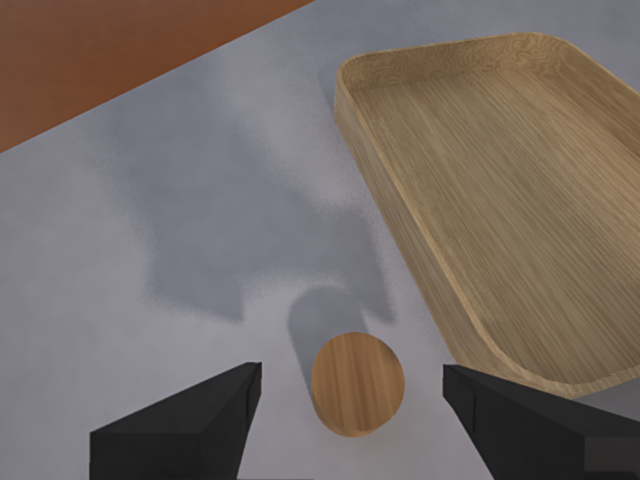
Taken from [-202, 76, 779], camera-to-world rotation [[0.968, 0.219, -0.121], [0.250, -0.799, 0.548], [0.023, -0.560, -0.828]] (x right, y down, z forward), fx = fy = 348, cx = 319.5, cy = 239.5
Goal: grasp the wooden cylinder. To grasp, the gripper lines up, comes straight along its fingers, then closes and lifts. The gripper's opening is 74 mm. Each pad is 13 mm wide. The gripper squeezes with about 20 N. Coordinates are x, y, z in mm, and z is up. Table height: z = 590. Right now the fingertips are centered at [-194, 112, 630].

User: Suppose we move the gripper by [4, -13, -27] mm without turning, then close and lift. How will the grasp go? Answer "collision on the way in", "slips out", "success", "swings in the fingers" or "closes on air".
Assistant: success
